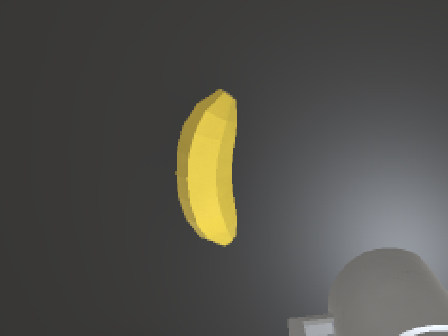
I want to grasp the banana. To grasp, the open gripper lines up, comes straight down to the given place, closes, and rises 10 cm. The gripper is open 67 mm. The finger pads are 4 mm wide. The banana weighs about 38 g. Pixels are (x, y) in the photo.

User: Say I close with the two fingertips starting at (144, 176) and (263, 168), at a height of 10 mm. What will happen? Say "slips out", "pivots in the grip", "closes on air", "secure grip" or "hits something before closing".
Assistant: secure grip
